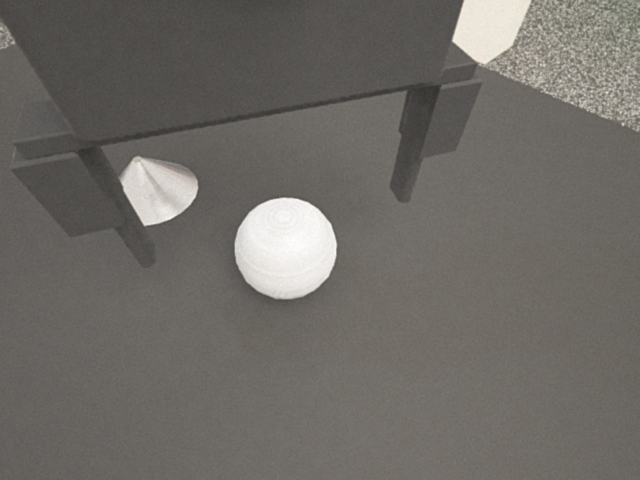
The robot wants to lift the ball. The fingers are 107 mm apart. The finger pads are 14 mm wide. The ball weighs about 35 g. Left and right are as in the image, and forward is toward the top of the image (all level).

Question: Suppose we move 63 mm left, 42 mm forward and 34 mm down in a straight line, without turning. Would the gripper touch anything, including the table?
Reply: No.
